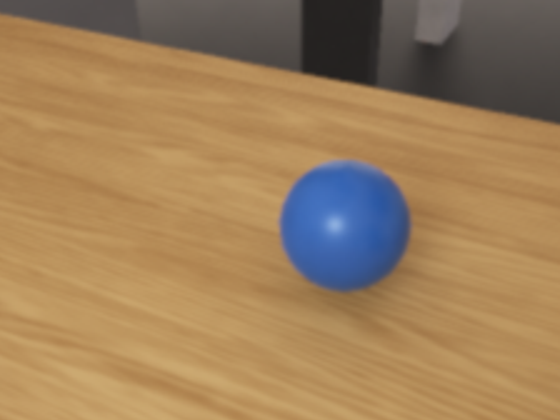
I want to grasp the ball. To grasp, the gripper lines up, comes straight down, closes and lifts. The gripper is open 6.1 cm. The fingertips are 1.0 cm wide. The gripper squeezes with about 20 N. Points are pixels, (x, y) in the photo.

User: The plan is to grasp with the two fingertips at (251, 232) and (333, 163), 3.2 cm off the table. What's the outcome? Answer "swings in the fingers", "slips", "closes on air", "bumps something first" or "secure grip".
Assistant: slips
